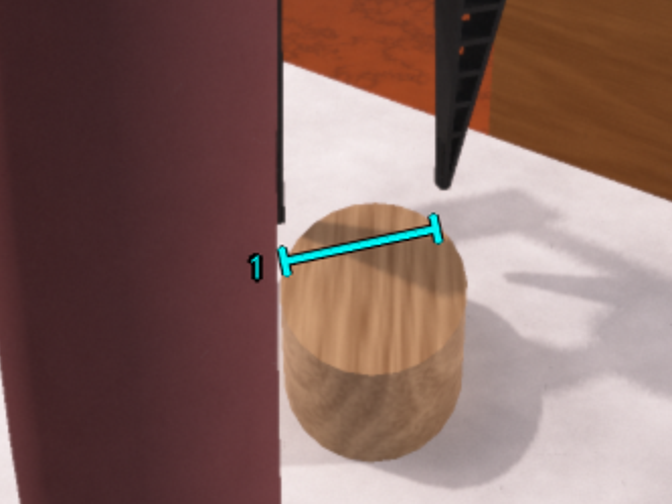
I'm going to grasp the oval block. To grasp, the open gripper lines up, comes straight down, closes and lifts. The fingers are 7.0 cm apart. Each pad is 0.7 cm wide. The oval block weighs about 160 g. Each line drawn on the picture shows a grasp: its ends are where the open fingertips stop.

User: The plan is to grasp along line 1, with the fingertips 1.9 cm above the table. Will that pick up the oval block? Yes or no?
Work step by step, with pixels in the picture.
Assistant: Open fingertips: (284, 261) and (435, 228)
Way in: clear.
The fingers overlap it by 2.1 cm from their tips.
They meet a corner or a slope.
That's too steep for friction to hold.
Answer: No
